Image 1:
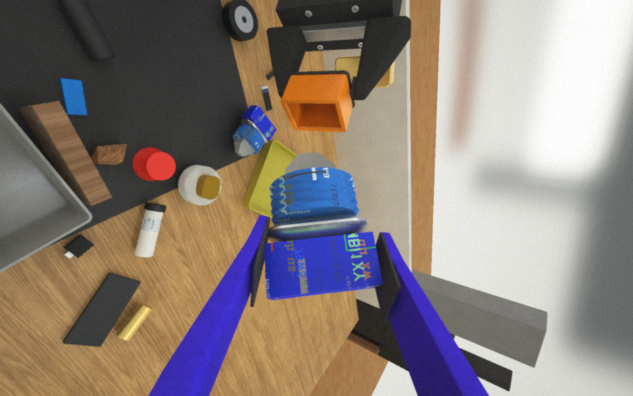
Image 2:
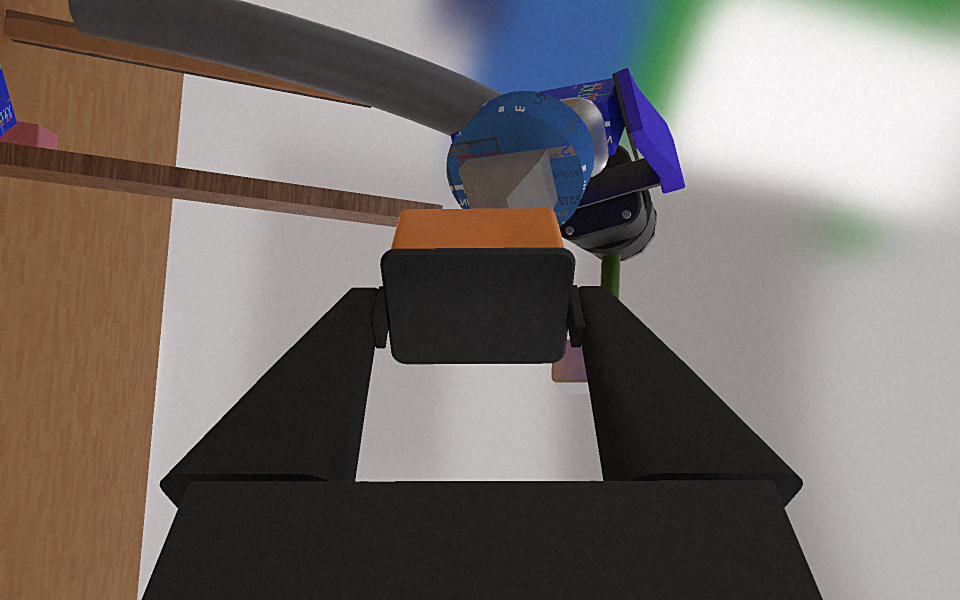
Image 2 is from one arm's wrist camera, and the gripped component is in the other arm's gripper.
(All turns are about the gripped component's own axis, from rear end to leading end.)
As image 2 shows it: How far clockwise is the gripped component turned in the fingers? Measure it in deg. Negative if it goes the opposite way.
7.0
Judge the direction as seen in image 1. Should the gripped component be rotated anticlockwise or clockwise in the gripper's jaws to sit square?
clockwise
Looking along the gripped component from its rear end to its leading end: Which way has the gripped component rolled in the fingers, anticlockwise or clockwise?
anticlockwise
